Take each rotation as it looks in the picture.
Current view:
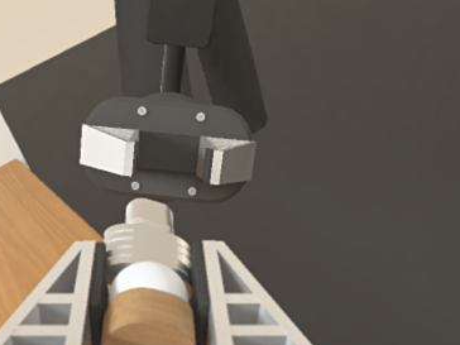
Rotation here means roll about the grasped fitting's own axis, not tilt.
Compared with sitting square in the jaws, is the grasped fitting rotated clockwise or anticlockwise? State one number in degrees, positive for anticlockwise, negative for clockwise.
-19
